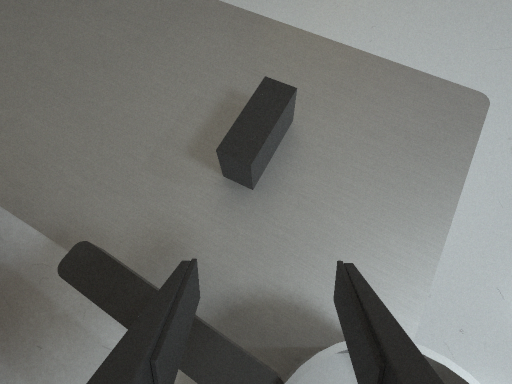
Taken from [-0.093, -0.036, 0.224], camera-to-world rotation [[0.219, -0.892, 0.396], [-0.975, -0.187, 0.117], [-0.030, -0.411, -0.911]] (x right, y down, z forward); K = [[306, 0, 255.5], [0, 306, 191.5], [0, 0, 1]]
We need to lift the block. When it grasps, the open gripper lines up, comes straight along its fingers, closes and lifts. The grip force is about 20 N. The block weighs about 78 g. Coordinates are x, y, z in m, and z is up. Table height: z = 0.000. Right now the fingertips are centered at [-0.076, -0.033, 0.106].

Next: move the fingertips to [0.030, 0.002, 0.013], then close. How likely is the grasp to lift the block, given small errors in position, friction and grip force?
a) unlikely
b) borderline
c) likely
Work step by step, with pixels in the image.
Open fingertips: [218, 154] and [282, 154]
Their height above the table: 0.013 m
Way in: clear.
The fingers overlap it by 0.037 m from their tips.
Width at the pads: 0.039 m
Once gripped, the pads press on it head-on.
Weight: about 78 g
Center of mass: [258, 133]
The pads can hold that.
Answer: c

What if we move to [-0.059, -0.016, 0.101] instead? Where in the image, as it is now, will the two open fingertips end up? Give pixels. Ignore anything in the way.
[173, 230] and [295, 231]

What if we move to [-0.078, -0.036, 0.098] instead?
[209, 289] and [338, 291]
